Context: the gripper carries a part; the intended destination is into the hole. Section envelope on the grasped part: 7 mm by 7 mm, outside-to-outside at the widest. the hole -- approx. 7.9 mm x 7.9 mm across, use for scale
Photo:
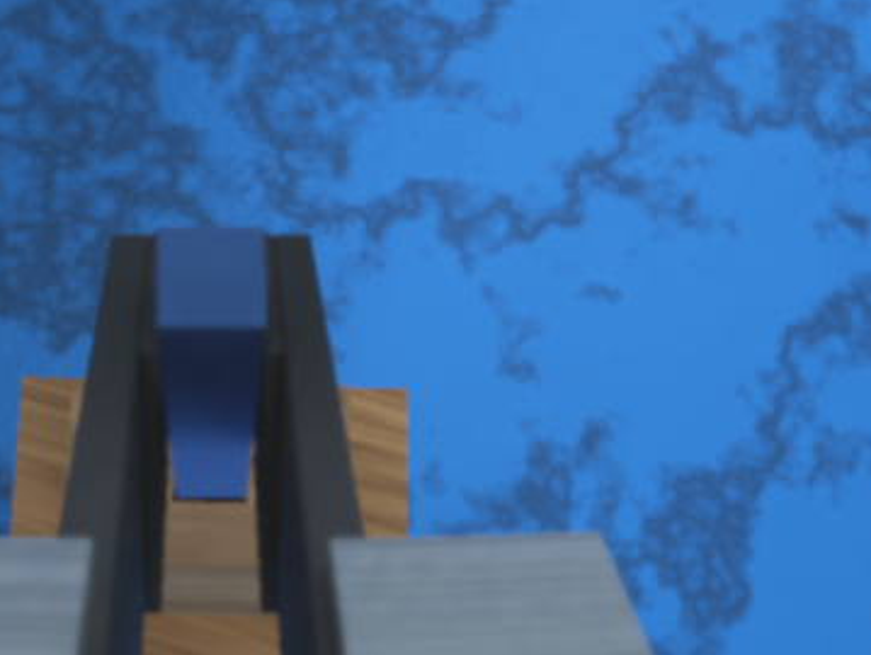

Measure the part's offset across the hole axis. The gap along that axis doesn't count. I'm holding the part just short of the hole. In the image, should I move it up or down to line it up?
up
